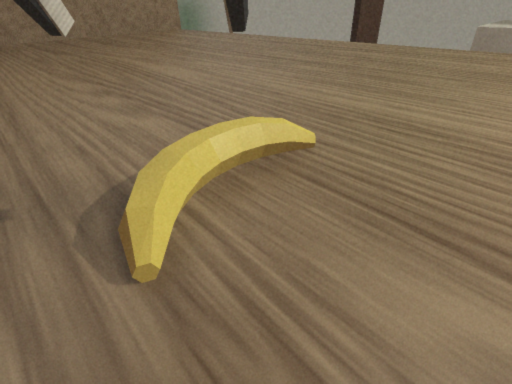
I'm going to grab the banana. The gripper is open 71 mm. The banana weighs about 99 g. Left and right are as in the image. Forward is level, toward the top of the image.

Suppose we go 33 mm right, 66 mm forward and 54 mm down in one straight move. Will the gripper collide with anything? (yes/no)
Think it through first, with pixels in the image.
Path of the gripper's tip: (148, 27) to (240, 105)
Height above the table: 95 mm to 41 mm
Nothing is in the way.
Answer: no
